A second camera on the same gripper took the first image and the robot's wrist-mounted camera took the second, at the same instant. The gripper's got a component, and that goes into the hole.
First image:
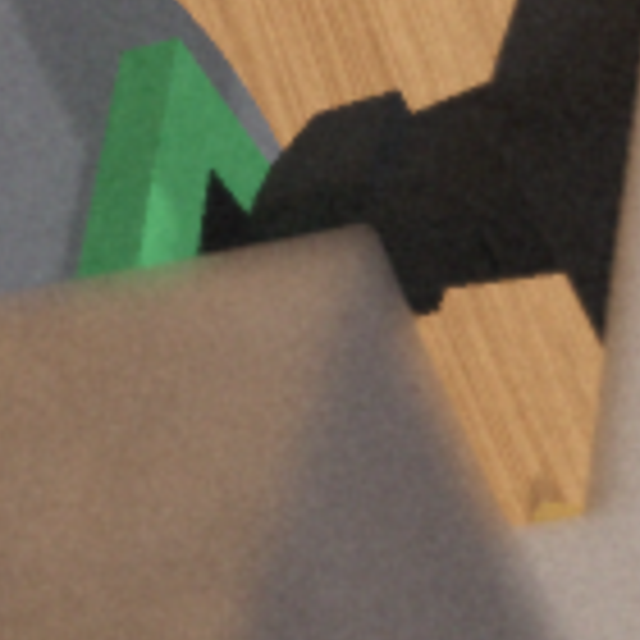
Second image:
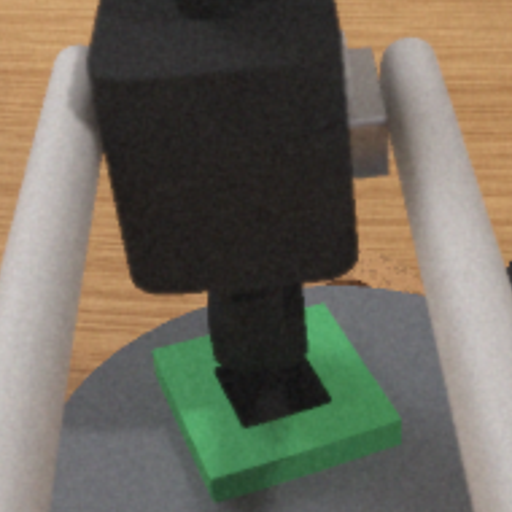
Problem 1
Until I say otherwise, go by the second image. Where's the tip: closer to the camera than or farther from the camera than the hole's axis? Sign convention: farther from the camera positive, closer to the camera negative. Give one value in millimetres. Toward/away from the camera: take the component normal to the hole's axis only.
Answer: +4.4

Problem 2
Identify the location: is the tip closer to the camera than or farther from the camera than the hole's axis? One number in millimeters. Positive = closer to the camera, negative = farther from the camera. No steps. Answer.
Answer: -4.4

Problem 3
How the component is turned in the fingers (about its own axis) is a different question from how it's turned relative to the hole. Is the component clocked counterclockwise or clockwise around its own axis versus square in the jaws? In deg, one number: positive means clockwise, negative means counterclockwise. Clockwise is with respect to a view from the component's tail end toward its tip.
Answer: 0

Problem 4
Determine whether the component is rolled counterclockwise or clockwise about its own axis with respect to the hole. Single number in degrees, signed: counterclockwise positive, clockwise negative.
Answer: -19

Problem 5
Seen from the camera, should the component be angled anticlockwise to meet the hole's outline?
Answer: Yes

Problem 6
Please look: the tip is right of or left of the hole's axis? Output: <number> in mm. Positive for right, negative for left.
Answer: -0.7

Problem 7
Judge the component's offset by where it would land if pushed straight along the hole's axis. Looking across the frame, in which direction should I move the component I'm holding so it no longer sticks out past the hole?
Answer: To the right.

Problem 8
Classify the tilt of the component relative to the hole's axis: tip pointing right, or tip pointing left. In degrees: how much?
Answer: Right, 3°

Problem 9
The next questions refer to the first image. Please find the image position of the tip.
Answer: (280, 235)

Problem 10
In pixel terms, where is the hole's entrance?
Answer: (241, 284)

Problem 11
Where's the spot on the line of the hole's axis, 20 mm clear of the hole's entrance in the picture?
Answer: (490, 228)

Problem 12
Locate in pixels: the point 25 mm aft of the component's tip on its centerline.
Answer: (586, 151)

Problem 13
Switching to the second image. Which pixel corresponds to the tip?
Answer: (263, 350)

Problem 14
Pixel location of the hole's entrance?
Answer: (271, 385)

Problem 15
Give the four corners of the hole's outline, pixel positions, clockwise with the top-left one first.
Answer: (211, 368), (298, 343), (334, 402), (243, 429)

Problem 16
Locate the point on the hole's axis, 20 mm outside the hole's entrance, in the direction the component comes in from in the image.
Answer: (263, 274)

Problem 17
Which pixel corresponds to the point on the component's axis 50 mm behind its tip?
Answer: (219, 37)

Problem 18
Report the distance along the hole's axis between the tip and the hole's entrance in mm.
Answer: 2.5 mm

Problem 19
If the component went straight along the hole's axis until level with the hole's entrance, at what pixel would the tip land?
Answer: (264, 363)

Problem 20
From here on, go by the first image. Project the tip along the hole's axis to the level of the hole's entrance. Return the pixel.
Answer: (251, 242)

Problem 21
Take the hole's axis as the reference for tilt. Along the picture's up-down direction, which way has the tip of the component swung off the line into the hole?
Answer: Downward

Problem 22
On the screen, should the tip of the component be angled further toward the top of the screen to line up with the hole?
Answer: Yes

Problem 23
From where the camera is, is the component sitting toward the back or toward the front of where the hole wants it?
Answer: back

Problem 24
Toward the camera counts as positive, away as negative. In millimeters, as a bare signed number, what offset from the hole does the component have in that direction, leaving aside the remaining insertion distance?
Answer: -3.4
